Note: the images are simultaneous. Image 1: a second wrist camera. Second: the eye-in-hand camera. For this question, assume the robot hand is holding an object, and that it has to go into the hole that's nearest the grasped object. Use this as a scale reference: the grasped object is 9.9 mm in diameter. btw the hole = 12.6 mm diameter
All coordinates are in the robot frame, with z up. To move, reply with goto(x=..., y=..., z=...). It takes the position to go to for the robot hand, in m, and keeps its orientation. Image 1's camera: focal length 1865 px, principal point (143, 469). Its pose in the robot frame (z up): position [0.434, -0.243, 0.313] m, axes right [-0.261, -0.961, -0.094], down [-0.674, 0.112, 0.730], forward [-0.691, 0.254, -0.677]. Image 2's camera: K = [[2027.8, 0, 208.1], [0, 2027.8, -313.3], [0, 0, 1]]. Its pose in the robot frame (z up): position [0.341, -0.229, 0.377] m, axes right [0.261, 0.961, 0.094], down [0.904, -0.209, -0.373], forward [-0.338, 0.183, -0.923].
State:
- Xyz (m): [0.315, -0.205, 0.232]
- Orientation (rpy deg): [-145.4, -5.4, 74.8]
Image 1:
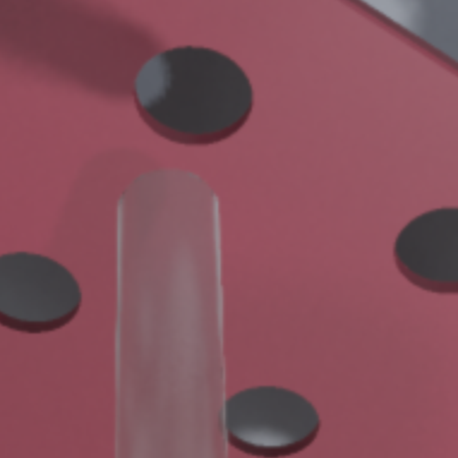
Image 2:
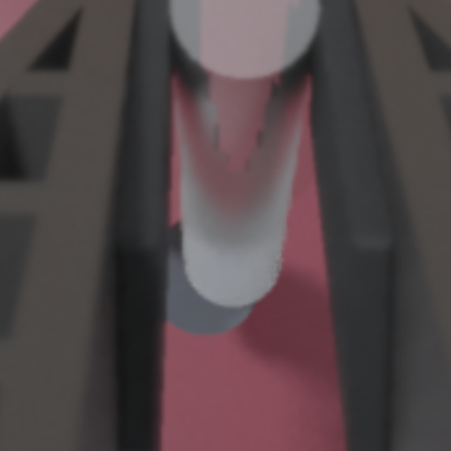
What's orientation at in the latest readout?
[-145.4, -5.4, 74.8]

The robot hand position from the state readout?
[0.315, -0.205, 0.232]

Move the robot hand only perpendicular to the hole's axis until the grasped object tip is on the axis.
goto(x=0.315, y=-0.206, z=0.232)
